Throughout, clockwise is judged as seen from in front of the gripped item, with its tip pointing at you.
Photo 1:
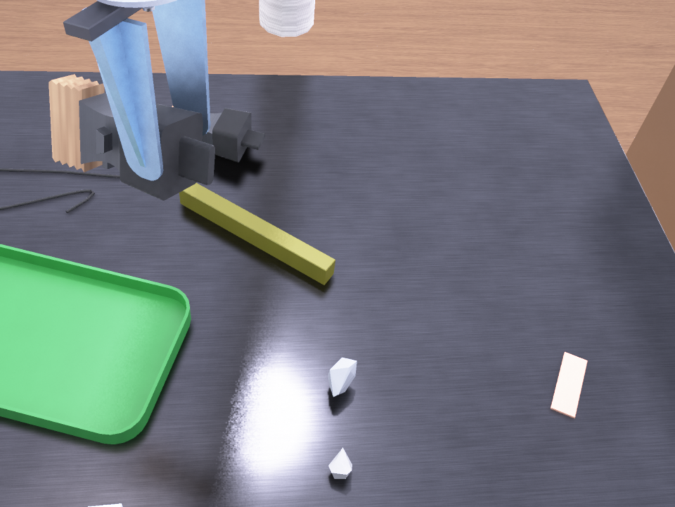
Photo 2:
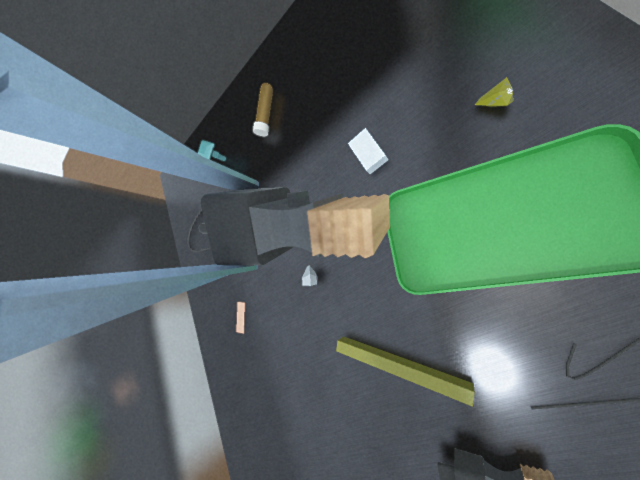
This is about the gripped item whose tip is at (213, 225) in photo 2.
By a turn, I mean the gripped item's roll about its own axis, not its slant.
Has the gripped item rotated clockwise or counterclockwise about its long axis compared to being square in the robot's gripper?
Clockwise
